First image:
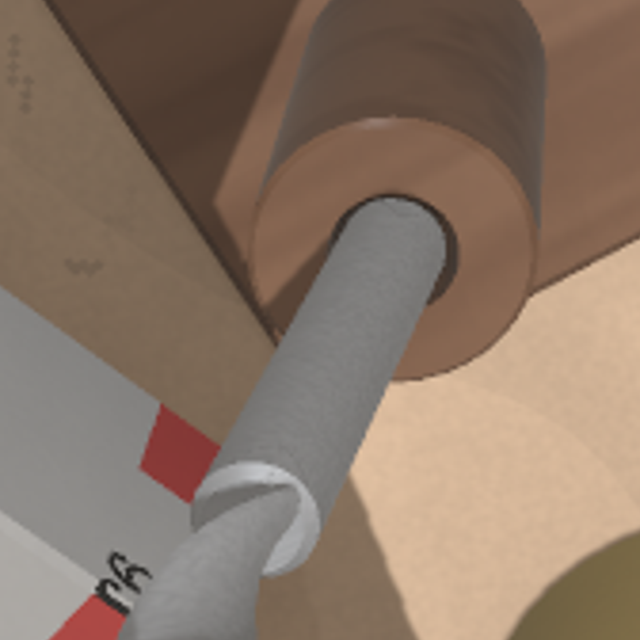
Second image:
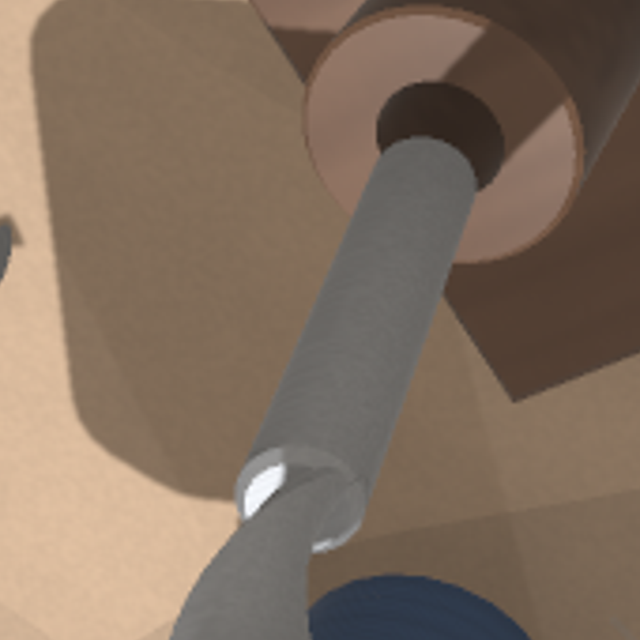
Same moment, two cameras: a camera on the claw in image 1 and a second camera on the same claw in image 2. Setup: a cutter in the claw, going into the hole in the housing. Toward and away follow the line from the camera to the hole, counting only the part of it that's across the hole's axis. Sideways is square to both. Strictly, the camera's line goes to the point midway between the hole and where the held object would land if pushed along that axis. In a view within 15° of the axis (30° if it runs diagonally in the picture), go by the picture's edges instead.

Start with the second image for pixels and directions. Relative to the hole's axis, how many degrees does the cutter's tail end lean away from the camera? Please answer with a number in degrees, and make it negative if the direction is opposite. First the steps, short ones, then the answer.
If it were straight, the cutter would be seen about 35° from end-on
It's seen about 31° from end-on
Its tail end leans 35 - 31 = 4° towards the camera, so its leading end points away from the camera
So: -4
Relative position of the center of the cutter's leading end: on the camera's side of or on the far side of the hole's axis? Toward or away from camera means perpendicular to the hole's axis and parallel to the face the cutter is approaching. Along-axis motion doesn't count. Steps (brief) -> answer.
The second image: leading end at [426, 178], hole at [440, 140]
The first image: leading end at [396, 242], hole at [393, 254]
Let g be the gap along the axis, d the offset away from the second image's camera, and s the offset to the right in the second image
s ≈ 0.5 mm
In the second image it looks 2.1 mm out along the axis: 0.56 g + 0.83 d = 2.1
In the first image it looks -0.7 mm out along the axis: 0.41 g - 0.84 d - 0.34 s = -0.7
Solving: g = 1.6 mm, d = 1.4 mm
So: far side
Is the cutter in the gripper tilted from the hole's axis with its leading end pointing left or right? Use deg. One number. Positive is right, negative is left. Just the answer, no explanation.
-6
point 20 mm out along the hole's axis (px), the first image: [361, 432]
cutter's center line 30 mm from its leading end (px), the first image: [245, 539]
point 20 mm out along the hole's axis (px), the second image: [301, 343]
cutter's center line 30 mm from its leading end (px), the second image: [291, 521]
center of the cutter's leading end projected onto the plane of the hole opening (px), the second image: [436, 163]
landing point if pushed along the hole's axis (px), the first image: [398, 229]
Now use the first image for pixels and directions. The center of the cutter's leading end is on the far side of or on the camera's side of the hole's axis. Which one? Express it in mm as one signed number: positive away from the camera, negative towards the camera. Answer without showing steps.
-1.5
